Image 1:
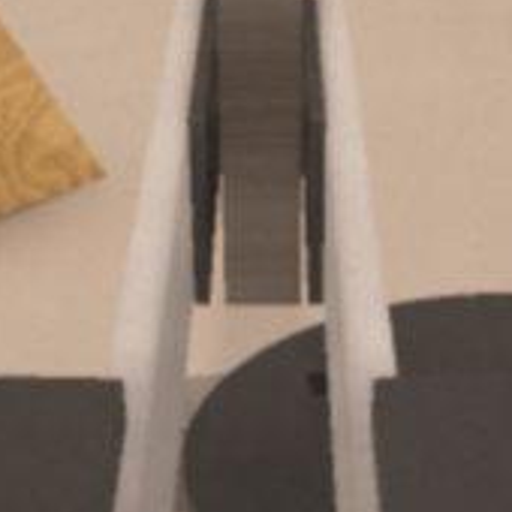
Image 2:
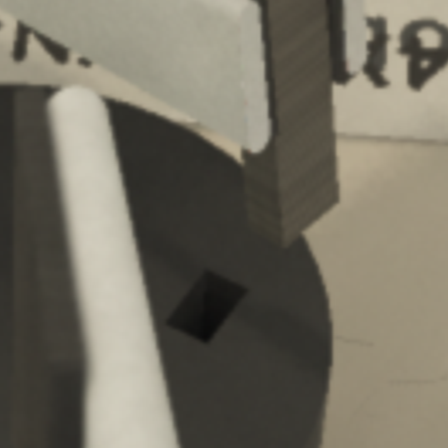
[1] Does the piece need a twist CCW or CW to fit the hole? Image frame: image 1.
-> It needs a 13° twist CCW.
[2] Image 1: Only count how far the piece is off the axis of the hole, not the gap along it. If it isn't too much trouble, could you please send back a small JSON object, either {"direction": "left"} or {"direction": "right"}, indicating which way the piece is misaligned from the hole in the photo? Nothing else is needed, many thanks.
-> {"direction": "left"}
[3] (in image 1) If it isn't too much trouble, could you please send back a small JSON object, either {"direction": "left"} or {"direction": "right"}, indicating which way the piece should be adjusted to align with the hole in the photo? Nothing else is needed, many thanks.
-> {"direction": "right"}
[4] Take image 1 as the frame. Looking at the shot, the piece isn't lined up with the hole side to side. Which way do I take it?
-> Right
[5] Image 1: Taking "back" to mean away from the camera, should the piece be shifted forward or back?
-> forward
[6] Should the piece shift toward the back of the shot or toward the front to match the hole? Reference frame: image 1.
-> Toward the front
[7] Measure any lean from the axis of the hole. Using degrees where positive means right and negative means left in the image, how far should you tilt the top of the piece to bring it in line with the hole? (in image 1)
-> -2°
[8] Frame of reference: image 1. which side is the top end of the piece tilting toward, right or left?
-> right
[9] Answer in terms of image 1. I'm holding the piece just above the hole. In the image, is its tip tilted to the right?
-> No
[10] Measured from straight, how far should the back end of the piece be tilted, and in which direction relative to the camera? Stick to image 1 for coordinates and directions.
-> 8°, away from the camera
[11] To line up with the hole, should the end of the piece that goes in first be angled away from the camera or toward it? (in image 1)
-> toward
